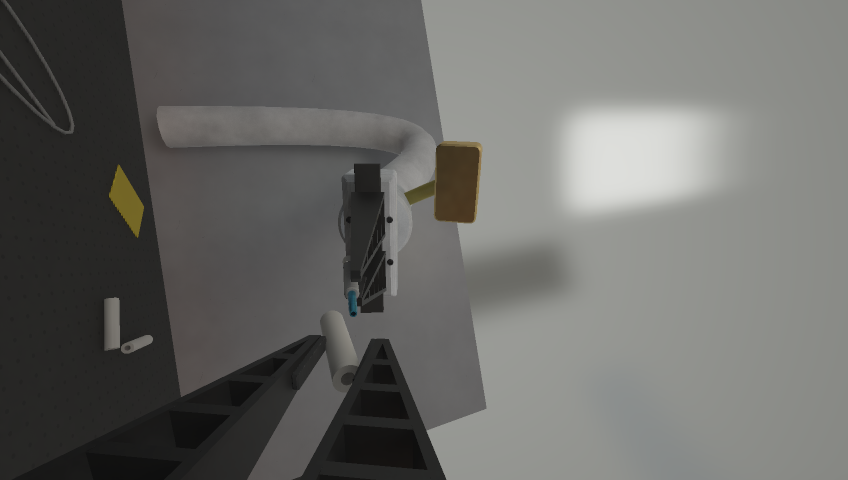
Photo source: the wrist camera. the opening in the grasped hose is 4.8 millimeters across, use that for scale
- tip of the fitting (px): (353, 313)
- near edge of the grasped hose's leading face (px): (331, 310)
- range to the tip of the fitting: 16.1 cm
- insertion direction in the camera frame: [-0.22, -0.30, 0.93]
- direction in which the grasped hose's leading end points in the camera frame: [-0.36, -0.23, 0.90]
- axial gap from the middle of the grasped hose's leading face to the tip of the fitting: 2.6 mm
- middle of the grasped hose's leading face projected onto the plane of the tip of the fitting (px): (331, 317)
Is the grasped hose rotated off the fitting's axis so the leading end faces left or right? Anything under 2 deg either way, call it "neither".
left
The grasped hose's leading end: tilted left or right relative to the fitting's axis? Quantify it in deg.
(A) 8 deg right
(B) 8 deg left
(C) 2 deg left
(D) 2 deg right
B
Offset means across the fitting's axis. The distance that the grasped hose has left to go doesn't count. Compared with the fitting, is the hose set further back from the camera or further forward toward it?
Further back
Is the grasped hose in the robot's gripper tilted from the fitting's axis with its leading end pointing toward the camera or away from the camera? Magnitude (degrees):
away, 4 deg
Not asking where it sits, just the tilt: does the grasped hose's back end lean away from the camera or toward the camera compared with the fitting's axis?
toward
